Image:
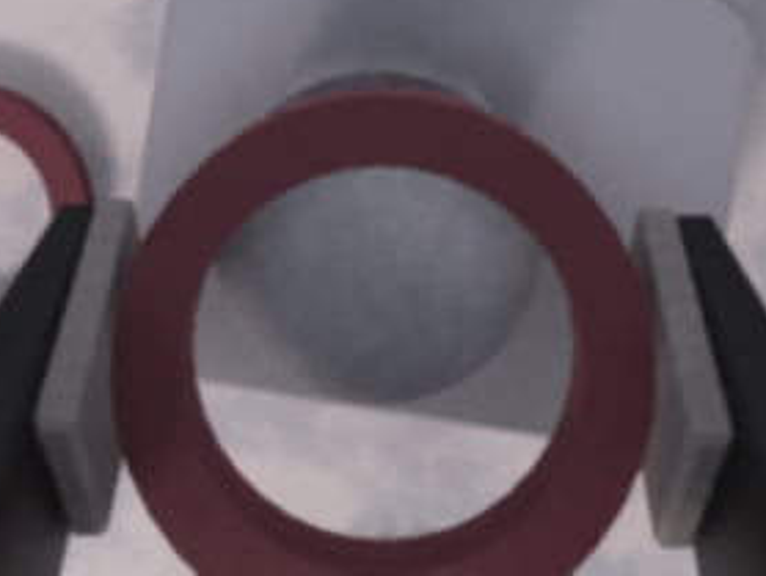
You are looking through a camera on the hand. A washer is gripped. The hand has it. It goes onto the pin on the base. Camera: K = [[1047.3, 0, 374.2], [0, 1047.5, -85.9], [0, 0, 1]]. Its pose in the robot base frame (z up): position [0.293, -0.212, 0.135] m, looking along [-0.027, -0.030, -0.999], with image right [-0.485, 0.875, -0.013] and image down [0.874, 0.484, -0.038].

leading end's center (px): [382, 345]
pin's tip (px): [377, 236]
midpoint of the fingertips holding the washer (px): [384, 259]
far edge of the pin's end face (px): [373, 404]
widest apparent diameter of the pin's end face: 333 px
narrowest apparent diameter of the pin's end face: 327 px
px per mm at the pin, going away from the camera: 14.0

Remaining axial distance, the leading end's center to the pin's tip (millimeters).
Unclear from nearly end-on: about 4 to 15 mm. A look from the side would help.
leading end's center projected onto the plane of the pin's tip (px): [383, 313]

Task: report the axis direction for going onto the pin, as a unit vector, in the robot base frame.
[0.00, 0.00, -1.00]

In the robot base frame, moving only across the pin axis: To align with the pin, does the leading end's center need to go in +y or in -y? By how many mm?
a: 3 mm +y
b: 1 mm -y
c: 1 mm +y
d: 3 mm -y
d

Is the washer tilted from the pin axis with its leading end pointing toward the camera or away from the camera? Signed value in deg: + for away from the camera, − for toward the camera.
0.0

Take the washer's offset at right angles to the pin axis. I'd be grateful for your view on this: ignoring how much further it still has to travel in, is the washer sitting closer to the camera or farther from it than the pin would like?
farther

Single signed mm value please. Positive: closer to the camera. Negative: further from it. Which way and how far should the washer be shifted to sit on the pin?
5

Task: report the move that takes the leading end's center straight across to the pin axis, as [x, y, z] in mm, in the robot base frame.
[-4.6, -3.0, 0.0]

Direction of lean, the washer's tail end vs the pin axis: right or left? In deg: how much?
0.0°
